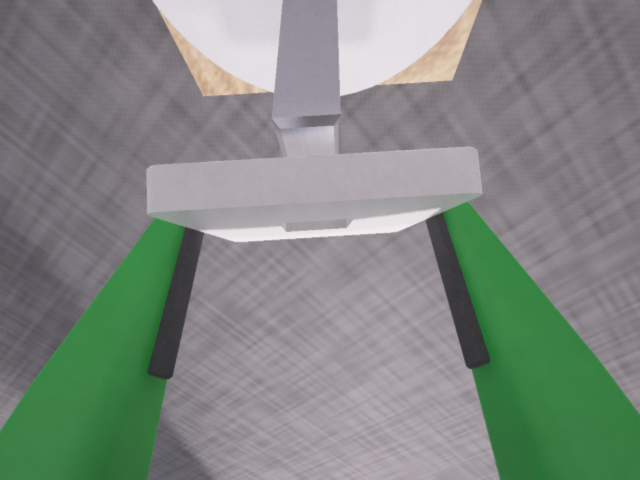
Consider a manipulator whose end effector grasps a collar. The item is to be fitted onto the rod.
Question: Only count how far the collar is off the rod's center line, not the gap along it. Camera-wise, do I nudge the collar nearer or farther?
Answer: nearer

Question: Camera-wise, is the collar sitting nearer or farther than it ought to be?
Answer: farther

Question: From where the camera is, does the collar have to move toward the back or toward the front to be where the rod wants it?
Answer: front

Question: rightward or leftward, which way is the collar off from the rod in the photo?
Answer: rightward

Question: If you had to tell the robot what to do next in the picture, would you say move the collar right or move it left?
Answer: I'd say move it left.

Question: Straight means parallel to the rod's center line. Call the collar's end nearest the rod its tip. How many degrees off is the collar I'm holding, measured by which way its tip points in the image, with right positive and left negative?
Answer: -5°

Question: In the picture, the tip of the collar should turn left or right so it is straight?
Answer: right

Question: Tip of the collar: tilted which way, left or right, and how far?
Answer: 5° to the left

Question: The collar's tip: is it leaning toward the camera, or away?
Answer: toward

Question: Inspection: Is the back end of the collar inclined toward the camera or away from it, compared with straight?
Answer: The back end is inclined 18° away from the camera.
